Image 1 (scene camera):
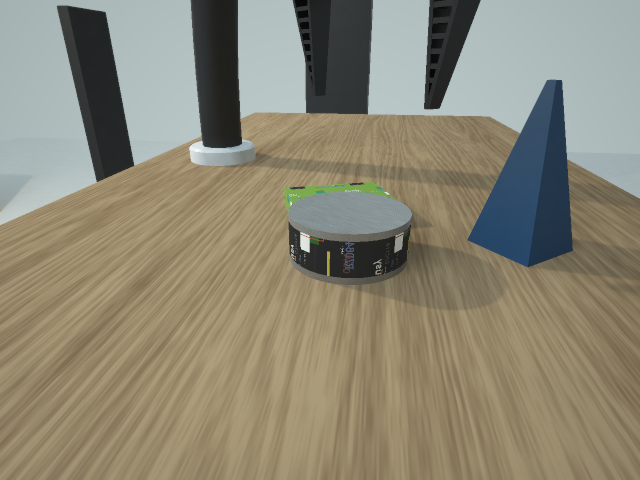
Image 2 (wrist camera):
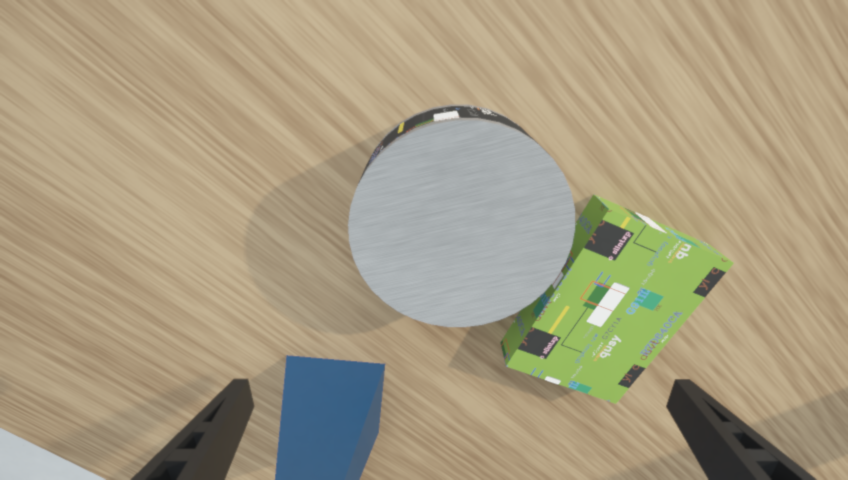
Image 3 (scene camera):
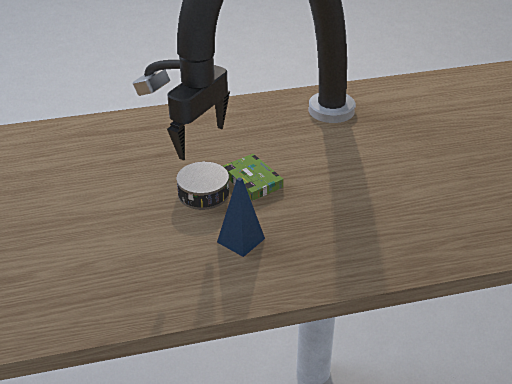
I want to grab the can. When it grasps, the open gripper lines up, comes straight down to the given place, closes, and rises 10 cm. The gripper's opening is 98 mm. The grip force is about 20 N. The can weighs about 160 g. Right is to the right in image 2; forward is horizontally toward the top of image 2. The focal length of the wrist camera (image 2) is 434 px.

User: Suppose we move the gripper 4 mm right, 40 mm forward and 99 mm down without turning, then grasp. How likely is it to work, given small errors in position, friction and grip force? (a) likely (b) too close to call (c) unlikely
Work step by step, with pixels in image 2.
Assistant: Open fingertips: (333, 130) and (579, 131)
Their height above the table: 8 mm
Way in: clear.
The fingers overlap it by 27 mm from their tips.
They meet a corner or a slope.
That's too steep for friction to hold.
Answer: c
